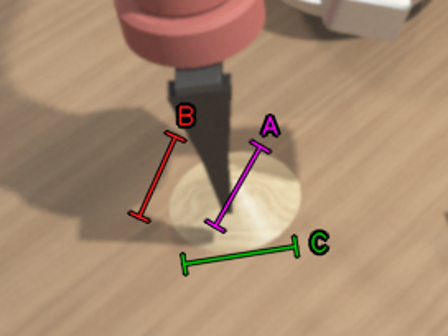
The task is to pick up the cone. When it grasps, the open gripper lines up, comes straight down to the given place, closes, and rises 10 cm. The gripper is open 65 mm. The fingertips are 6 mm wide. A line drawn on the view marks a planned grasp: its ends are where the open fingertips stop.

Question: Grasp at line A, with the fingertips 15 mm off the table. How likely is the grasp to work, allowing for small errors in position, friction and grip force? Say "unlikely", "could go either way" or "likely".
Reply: unlikely
